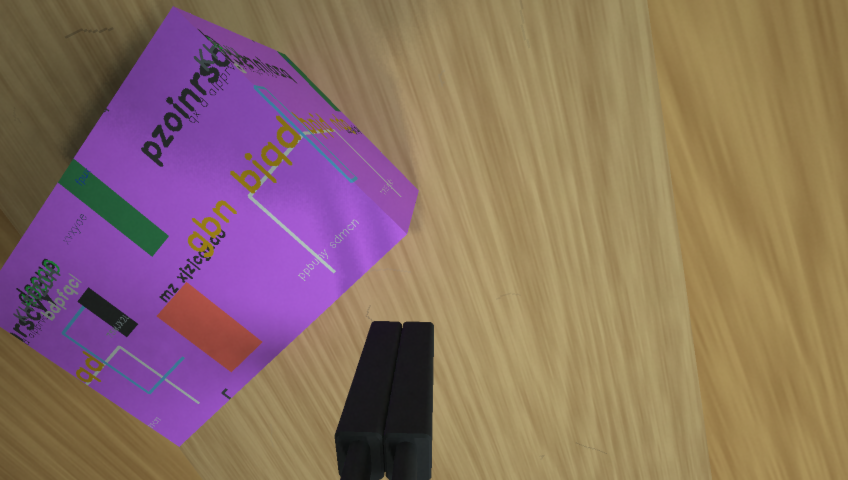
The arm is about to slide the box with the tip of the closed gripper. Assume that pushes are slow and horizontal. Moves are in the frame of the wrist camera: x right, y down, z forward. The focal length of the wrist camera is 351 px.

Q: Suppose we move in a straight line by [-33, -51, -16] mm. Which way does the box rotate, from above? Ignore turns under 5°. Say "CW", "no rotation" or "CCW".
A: CCW
